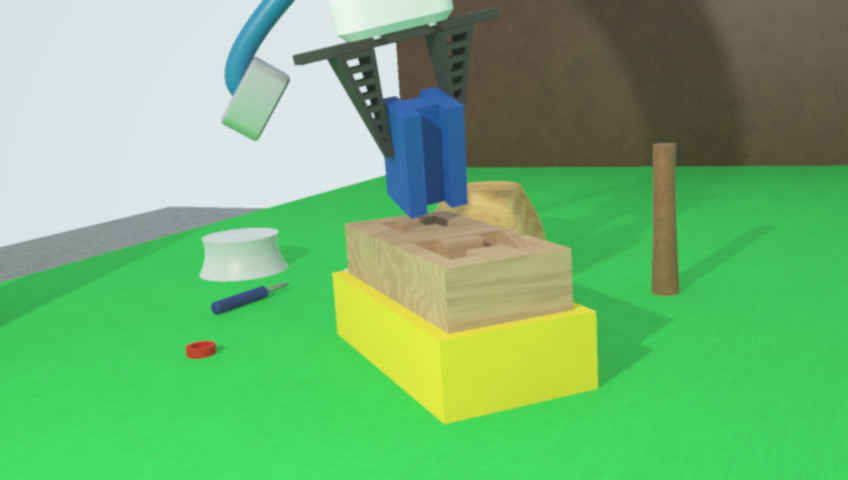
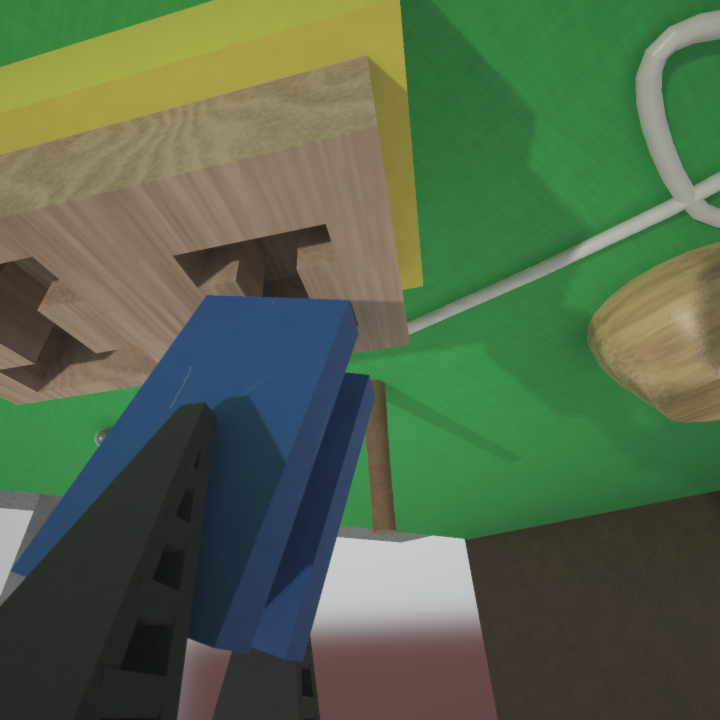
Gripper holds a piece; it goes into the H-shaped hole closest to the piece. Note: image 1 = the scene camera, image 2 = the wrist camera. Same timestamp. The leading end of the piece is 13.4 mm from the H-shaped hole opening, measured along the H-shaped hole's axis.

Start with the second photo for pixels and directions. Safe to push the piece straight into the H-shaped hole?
Not yet. Swing the piece's back end 18 degrees right, pivoting on its leading end. Move the piece 6.4 mm left and 5.6 mm to the near side. Then slide it straight in.
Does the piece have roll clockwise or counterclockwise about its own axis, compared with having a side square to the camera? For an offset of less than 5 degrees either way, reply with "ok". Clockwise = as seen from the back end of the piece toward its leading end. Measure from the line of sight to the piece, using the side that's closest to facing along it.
Counterclockwise
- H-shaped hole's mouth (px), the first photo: [419, 223]
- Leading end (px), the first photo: [427, 199]
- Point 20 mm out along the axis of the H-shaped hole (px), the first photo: [417, 190]
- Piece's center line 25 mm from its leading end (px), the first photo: [424, 161]
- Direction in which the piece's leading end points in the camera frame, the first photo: [0.06, 0.87, 0.48]
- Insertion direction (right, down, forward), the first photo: [0.06, 0.98, 0.19]
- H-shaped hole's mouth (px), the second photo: [276, 295]
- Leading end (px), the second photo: [297, 350]
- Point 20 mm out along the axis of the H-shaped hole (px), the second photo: [271, 357]
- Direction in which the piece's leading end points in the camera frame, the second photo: [0.26, -0.77, 0.58]
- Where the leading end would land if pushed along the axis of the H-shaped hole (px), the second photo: [299, 311]
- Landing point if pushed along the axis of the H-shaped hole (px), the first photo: [428, 221]
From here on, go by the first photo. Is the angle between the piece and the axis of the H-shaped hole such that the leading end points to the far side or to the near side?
Far side
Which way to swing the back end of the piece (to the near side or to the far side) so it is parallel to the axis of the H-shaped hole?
Far side
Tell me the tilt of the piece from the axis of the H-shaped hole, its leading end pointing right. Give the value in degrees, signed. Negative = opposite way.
0
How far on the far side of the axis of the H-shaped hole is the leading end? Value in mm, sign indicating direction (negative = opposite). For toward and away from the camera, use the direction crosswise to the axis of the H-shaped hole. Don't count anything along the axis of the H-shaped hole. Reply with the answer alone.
6.4
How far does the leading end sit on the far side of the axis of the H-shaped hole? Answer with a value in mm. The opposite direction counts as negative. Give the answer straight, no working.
6.4
